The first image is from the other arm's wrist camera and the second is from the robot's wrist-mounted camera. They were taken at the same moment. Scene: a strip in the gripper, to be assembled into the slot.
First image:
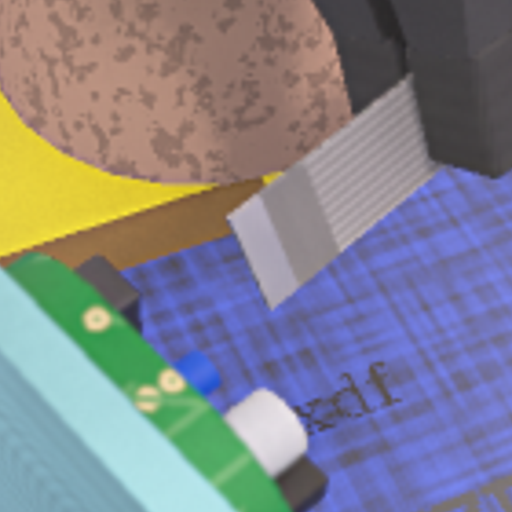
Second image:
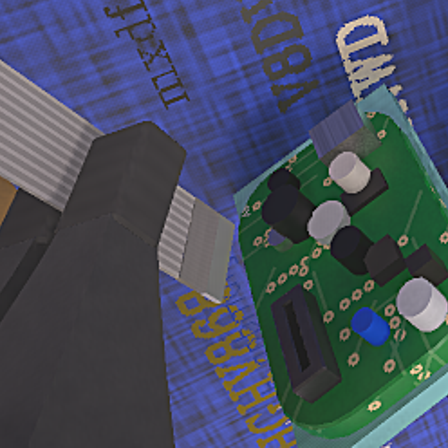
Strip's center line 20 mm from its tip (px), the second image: (140, 207)
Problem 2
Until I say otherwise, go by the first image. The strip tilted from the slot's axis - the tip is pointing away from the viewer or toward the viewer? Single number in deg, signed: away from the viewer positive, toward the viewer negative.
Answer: 6
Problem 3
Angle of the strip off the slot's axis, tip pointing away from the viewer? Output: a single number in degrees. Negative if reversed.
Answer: 6
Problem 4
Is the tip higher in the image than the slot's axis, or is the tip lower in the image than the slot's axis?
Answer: Lower
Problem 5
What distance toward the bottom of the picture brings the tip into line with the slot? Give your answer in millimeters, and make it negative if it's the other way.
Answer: -2.3
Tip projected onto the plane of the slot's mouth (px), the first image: (125, 354)
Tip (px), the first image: (248, 265)
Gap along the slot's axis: 16.3 mm
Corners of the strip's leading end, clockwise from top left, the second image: (230, 226), (235, 224), (222, 302), (217, 303)
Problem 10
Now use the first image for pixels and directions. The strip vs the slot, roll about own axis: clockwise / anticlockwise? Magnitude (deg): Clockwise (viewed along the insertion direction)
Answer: 26° clockwise
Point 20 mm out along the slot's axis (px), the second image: (217, 277)
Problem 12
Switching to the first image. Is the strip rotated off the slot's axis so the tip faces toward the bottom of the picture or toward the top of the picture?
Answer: Down
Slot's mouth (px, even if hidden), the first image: (124, 325)
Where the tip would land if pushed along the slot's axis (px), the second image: (287, 308)
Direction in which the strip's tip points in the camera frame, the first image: [-0.76, 0.59, -0.27]
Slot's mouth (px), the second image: (295, 334)
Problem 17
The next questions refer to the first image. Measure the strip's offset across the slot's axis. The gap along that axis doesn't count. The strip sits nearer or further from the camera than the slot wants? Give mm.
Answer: Further, 4.8 mm.
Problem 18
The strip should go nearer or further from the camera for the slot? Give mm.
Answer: Nearer, 4.8 mm.
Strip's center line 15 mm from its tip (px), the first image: (354, 180)
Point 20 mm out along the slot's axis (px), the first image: (279, 214)
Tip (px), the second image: (226, 263)
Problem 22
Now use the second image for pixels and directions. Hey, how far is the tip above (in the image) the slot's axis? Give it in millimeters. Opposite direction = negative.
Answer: 2.3
